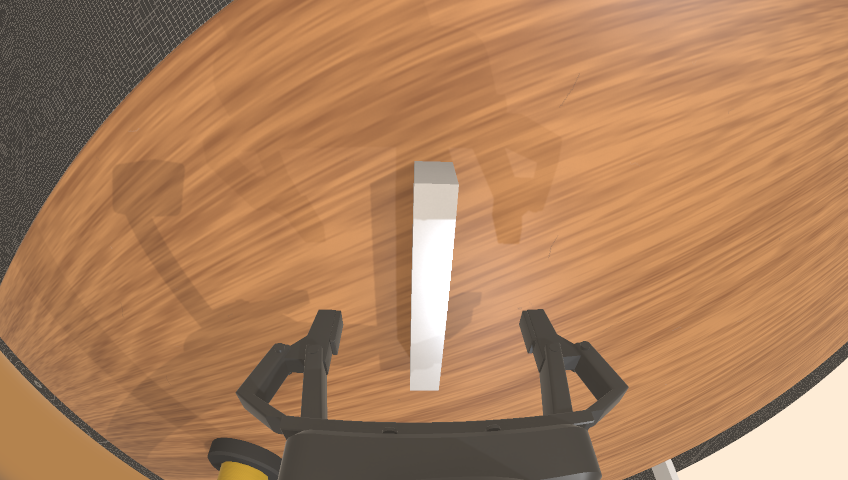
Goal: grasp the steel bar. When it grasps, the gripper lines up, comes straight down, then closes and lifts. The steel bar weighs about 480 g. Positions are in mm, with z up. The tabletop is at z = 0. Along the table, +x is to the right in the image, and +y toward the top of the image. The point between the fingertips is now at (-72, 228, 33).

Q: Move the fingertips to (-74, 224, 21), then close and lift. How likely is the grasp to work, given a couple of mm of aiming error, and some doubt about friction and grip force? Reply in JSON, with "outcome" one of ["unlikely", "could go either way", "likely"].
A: {"outcome": "likely"}

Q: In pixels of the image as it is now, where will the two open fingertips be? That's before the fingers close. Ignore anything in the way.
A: (343, 307) and (510, 307)

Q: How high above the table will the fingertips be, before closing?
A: 21 mm

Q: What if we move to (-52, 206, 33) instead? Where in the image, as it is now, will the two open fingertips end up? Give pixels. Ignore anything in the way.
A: (386, 348) and (548, 344)

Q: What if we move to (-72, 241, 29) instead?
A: (339, 292) and (522, 292)

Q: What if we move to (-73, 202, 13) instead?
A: (352, 327) and (504, 326)

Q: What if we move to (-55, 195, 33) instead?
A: (383, 362) and (540, 358)

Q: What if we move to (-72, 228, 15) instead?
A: (347, 294) and (513, 294)
